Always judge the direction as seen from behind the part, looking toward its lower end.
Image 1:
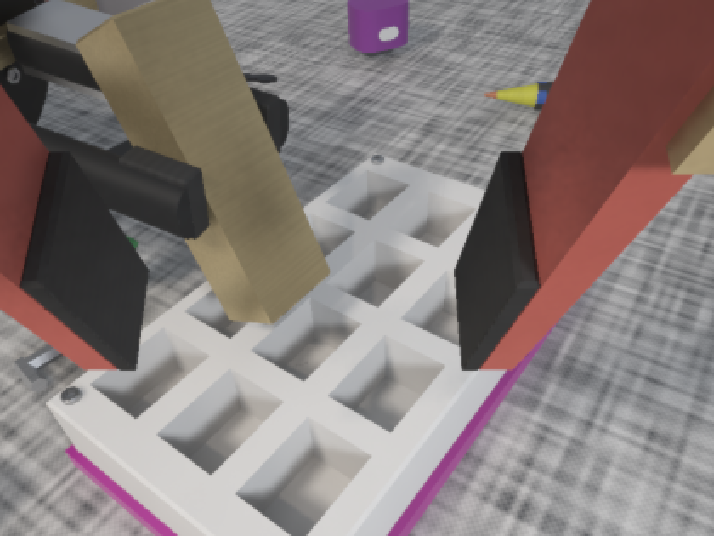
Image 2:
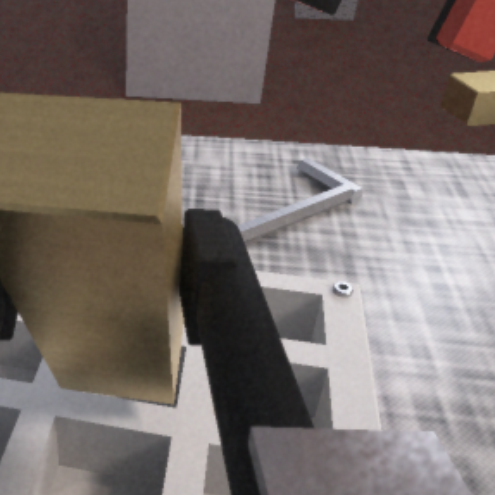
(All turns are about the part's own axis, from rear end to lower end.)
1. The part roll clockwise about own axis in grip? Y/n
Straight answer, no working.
yes
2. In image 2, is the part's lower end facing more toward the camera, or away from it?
away
